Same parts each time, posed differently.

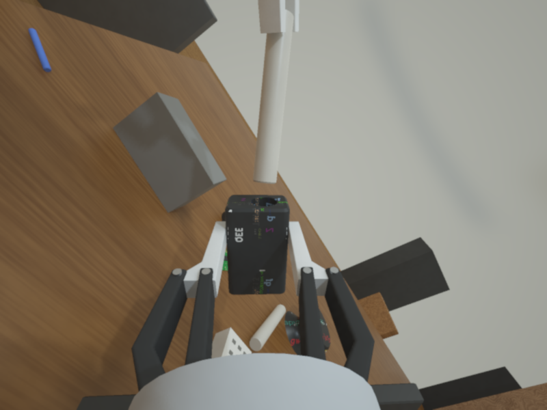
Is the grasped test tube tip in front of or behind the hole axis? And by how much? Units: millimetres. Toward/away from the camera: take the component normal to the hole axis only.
0.0 mm
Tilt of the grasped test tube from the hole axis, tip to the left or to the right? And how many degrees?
5° left
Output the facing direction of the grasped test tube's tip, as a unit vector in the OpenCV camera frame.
[-0.10, 0.99, 0.13]
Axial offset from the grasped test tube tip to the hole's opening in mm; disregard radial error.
13.9 mm

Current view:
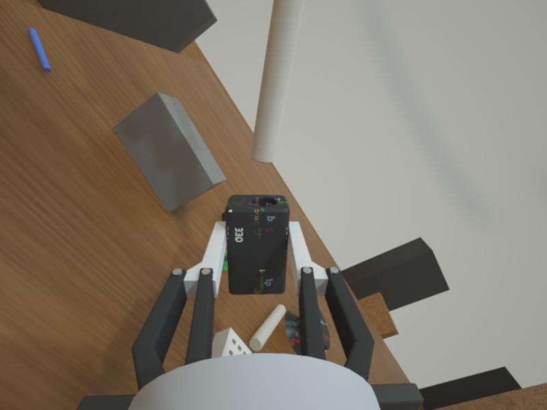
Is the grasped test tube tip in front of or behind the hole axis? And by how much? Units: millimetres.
1.9 mm behind
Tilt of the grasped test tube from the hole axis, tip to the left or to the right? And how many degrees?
9° left
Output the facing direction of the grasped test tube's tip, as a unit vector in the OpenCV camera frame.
[-0.18, 0.89, 0.42]
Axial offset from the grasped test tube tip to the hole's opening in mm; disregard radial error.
29.5 mm

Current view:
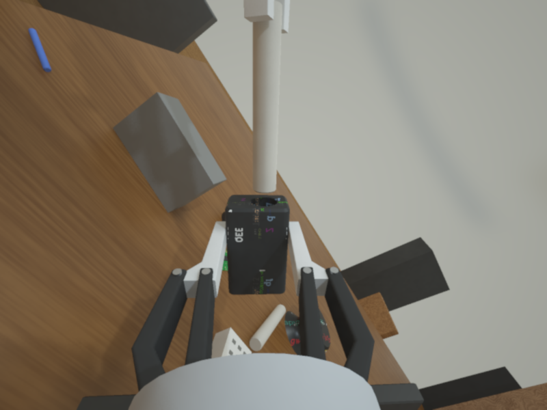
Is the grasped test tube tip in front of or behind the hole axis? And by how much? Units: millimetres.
0.0 mm
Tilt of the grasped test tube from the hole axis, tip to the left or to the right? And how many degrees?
0°
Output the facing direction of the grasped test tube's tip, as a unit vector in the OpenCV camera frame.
[-0.03, 0.93, 0.36]
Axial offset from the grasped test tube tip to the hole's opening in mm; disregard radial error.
8.4 mm

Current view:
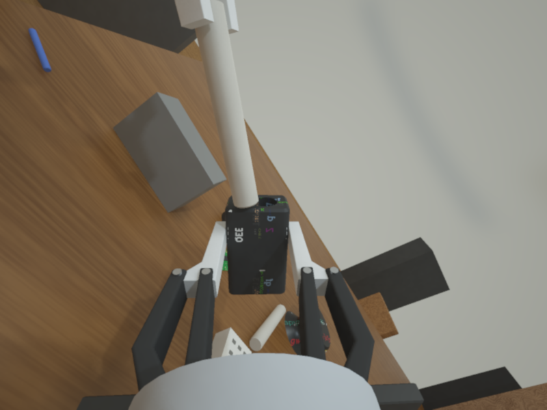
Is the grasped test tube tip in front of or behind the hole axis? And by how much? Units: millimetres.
12.9 mm in front
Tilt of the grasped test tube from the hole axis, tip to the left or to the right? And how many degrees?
10° right
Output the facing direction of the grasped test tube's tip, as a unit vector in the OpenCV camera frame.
[0.14, 0.91, 0.39]
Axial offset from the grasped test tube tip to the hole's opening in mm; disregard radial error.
3.2 mm

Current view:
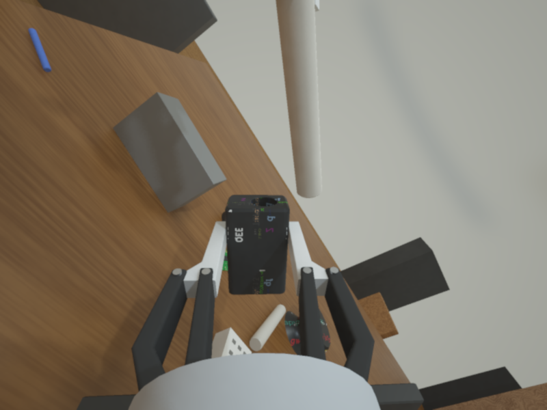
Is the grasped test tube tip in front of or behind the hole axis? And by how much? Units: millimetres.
11.2 mm in front
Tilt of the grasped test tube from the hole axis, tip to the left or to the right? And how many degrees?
9° right
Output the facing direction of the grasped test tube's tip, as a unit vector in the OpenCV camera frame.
[0.15, 0.81, 0.57]
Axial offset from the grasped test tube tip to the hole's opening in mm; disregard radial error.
12.3 mm

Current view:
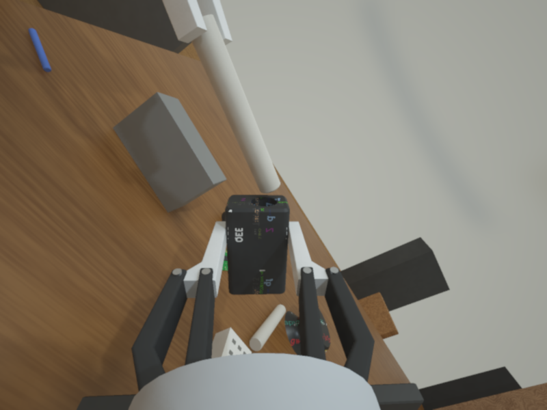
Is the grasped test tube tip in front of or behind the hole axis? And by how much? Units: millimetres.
9.4 mm behind
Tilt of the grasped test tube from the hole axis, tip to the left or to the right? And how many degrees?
22° right
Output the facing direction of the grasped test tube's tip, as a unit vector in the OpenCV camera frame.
[0.35, 0.80, 0.48]
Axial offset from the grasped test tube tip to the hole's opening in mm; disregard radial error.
7.3 mm
